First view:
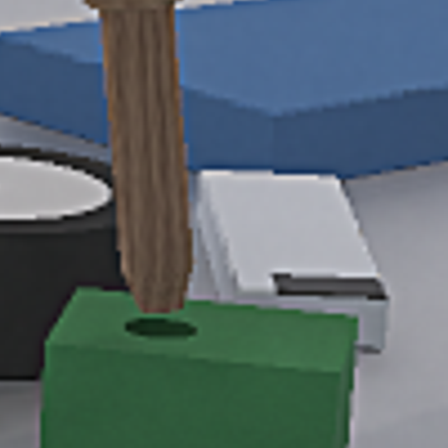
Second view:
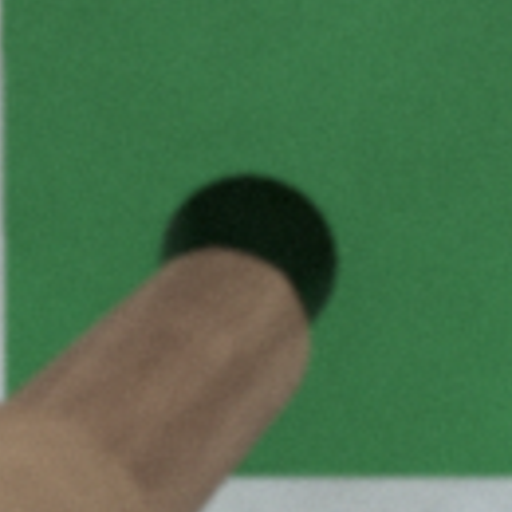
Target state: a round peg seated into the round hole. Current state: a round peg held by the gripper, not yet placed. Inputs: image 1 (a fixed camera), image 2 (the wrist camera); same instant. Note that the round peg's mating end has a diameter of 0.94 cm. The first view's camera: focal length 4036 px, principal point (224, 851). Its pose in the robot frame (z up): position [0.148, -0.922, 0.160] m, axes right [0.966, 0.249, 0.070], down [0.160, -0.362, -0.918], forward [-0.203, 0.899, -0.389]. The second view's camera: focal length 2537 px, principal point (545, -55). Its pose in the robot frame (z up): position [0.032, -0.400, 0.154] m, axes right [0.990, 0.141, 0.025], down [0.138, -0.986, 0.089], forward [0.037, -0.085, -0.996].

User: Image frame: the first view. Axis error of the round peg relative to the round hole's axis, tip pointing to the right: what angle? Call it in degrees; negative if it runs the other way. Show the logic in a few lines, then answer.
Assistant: Tip at (161, 307)
30 mm back along its center line: (142, 75)
If it were straight, that would be at (176, 75)
The difference has a component of 34.5 px to the left
At about 7.97 px/mm, that's 34.5 / 7.97 = 4.3 mm
Its back end leans asin(4.3 / 30) = 8° that way, so its tip points to the right
Answer: 8

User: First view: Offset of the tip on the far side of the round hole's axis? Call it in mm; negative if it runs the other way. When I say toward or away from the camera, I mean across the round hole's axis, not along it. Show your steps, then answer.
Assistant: The first view: tip at (161, 307), round hole at (160, 328)
The second view: tip at (245, 313), round hole at (248, 262)
Let g be the gap along the axis, d the offset away from the first view's camera, and s the offset to the right in the first view
s ≈ -0.1 mm
In the first view it looks 2.7 mm out along the axis: 0.96 g + 0.27 d = 2.7
In the second view it looks 2.5 mm out along the axis: 0.23 g - 0.85 d - 0.48 s = 2.5
Solving: g = 3.4 mm, d = -2.0 mm
Answer: -2.0

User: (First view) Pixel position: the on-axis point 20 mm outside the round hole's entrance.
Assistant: (170, 176)

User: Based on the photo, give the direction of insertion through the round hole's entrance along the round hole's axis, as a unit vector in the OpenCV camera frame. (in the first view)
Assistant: [-0.07, 0.92, 0.39]

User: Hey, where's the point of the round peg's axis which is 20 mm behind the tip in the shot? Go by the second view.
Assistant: (140, 422)

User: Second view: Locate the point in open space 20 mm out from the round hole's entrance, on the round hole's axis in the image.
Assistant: (208, 354)

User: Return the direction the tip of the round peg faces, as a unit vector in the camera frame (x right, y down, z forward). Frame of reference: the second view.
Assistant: [0.12, -0.10, 0.99]

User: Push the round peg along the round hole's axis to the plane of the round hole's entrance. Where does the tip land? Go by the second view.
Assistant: (250, 299)

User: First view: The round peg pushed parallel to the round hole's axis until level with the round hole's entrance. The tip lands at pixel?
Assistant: (159, 332)

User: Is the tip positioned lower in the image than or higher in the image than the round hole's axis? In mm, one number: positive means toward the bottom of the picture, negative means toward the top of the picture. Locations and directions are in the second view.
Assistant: 2.0

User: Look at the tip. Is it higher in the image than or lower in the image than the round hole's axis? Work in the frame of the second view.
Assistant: Lower

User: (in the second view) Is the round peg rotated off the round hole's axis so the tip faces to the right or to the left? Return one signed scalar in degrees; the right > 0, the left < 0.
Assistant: 8

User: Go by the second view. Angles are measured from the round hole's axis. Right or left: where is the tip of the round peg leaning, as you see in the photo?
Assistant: right
